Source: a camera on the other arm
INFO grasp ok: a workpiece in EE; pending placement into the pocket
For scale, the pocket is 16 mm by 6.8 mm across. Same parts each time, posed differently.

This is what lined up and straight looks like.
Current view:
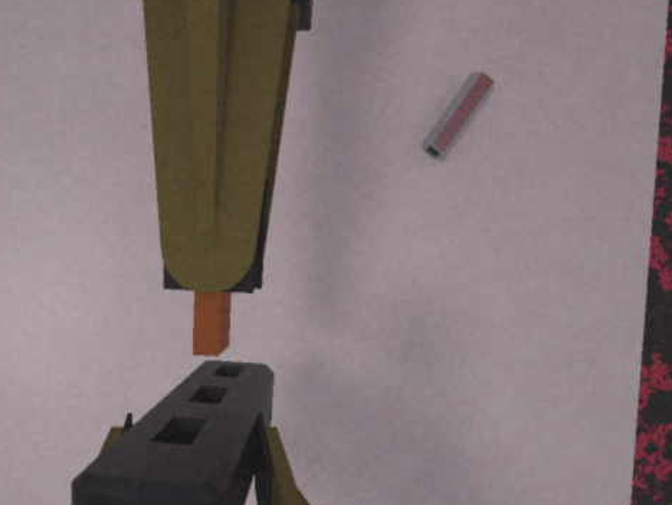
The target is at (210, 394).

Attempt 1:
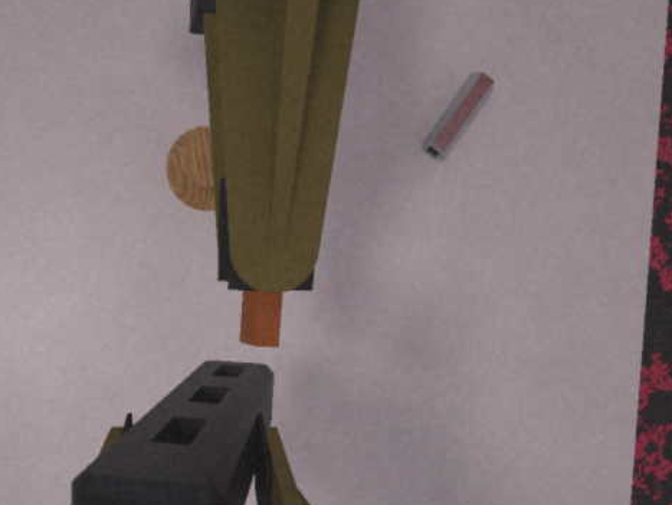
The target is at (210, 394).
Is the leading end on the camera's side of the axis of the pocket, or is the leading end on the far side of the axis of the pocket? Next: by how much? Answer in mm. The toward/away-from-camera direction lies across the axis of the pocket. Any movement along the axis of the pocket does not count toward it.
7.7 mm to the far side
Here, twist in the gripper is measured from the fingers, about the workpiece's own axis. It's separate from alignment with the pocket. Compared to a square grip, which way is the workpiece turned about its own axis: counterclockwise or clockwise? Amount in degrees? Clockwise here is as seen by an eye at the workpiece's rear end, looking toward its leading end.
3° counterclockwise
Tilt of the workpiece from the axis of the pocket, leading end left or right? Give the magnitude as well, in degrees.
1° left
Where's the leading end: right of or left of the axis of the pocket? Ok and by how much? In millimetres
10.4 mm right
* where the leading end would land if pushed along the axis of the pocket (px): (255, 388)
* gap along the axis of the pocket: 10.5 mm

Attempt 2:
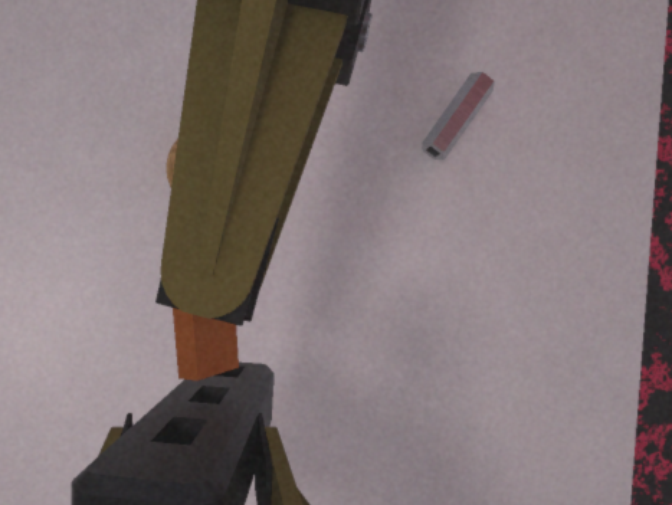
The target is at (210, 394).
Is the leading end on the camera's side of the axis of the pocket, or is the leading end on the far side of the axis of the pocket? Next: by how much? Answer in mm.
0.4 mm to the far side
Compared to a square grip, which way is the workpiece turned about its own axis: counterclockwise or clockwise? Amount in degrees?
29° clockwise
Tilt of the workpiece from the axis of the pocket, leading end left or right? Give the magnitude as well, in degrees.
6° right
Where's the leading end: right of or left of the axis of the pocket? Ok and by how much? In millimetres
0.3 mm left
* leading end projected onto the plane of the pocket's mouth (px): (208, 393)
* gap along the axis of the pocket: 4.8 mm

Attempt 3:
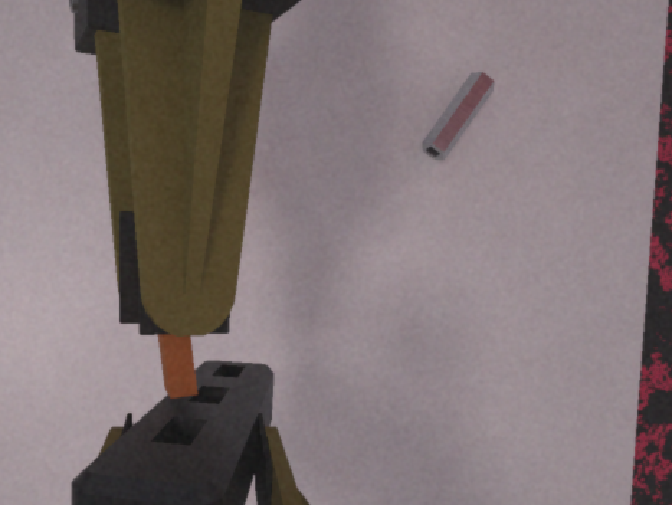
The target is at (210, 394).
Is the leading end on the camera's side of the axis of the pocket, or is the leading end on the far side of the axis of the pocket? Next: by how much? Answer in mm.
6.4 mm to the camera's side
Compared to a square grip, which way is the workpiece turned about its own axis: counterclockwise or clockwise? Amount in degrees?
11° clockwise
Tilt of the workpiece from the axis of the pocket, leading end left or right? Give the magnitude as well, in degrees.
9° right
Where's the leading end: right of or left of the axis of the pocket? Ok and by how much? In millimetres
6.5 mm left
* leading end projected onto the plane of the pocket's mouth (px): (180, 400)
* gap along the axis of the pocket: 1.9 mm

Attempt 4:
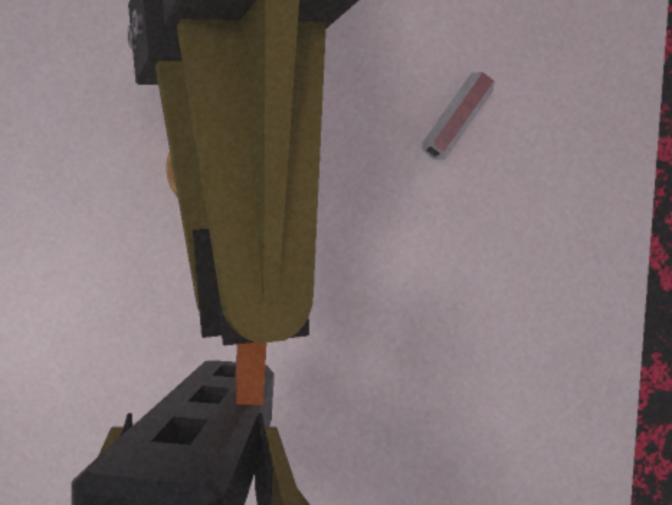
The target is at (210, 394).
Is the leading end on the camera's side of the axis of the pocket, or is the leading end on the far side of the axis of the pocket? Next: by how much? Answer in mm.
1.2 mm to the camera's side
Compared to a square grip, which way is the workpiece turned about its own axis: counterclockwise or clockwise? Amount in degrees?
16° clockwise
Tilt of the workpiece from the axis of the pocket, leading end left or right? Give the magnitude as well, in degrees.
0°
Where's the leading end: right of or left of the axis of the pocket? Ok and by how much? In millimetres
8.5 mm right
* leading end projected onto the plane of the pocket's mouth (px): (248, 397)
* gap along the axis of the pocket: 0.2 mm

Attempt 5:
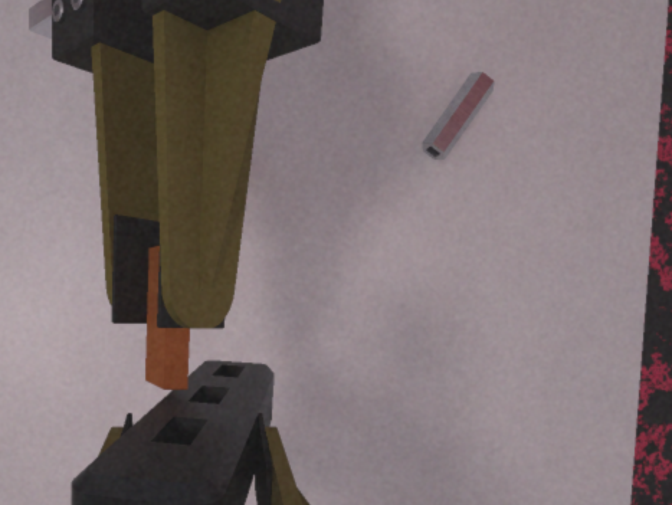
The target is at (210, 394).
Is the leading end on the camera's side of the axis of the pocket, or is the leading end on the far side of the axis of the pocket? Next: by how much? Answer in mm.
2.7 mm to the far side
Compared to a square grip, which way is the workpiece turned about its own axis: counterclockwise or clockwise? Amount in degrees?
22° clockwise
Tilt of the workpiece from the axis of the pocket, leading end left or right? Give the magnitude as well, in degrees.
1° left
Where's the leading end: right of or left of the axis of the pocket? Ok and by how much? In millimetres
10.2 mm left
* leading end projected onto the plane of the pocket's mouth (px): (165, 390)
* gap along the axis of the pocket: 1.3 mm

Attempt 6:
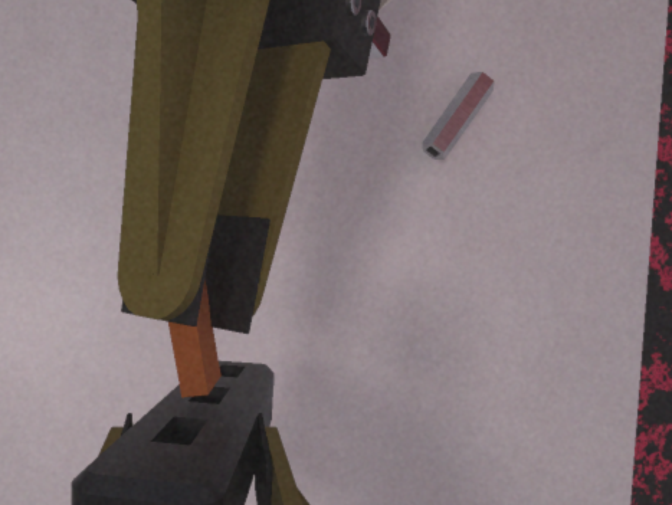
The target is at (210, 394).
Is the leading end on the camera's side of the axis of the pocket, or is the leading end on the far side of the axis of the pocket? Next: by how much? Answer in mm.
6.8 mm to the camera's side
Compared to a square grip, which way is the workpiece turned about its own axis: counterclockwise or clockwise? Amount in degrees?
23° counterclockwise
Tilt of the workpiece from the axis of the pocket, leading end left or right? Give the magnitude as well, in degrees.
11° right
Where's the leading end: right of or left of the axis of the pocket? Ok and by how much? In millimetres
1.7 mm left
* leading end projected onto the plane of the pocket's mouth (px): (201, 401)
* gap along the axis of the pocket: 3.3 mm

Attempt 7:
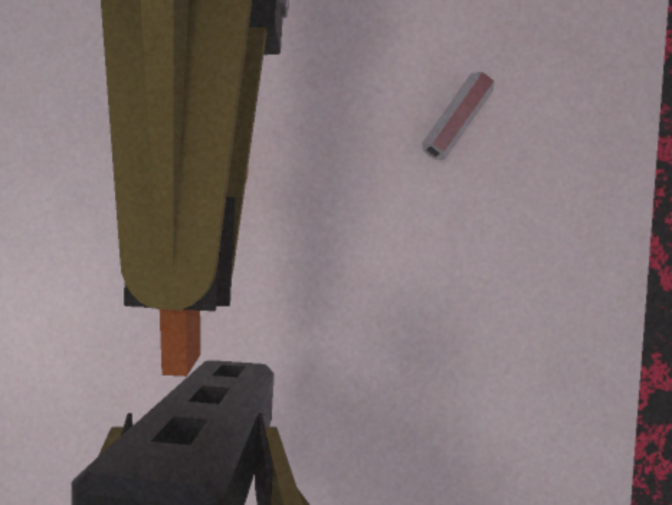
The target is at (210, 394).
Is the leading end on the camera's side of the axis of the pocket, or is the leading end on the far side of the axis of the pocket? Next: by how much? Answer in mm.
1.3 mm to the far side
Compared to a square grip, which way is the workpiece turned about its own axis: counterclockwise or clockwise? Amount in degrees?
0°
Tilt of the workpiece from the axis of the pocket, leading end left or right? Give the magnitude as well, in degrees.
2° right
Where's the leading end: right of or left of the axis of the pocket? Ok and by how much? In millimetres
6.4 mm left
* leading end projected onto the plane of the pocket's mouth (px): (181, 392)
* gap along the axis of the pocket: 6.3 mm
